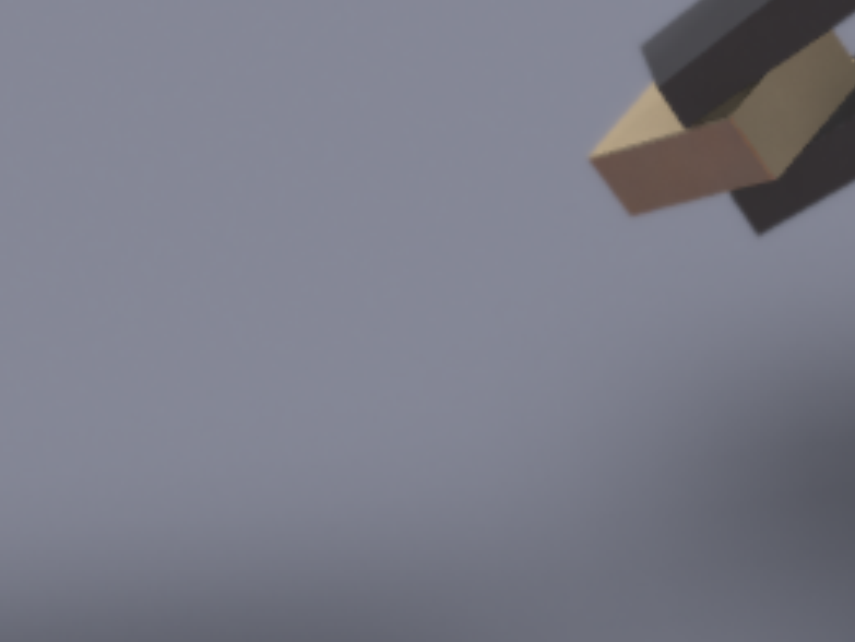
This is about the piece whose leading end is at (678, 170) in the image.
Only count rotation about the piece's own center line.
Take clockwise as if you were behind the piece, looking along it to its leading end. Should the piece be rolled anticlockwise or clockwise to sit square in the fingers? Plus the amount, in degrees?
Anticlockwise, 1°
